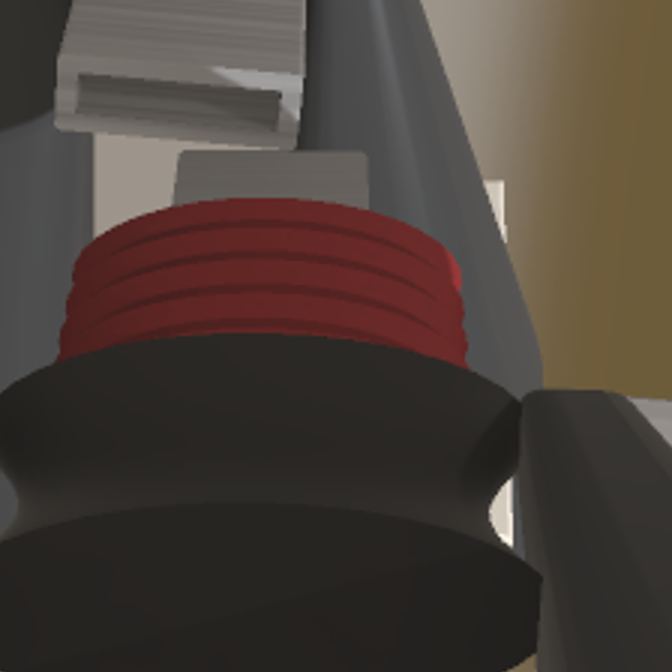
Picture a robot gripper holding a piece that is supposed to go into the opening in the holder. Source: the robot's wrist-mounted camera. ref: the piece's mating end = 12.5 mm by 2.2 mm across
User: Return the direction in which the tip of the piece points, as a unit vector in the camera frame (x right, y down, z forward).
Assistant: [-0.01, -0.43, 0.90]
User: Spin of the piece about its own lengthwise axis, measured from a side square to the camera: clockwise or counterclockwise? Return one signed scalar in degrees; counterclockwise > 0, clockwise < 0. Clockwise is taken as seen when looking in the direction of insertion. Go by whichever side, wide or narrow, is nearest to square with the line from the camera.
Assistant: 3
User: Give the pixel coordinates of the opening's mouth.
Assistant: (178, 102)
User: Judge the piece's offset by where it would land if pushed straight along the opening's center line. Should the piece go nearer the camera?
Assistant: Yes
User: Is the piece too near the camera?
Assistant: No
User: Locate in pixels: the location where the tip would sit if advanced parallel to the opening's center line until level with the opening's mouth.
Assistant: (273, 159)
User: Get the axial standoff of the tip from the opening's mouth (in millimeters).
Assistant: 1 mm
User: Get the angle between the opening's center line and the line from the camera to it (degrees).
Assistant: 31°
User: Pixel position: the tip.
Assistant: (273, 164)
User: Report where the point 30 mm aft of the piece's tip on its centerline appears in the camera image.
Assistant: (256, 474)
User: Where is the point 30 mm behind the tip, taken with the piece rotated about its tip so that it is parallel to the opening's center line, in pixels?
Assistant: (256, 474)
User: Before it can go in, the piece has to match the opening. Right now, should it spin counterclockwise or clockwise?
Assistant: clockwise
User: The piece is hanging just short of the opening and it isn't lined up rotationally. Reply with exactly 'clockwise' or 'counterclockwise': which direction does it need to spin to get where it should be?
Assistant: clockwise
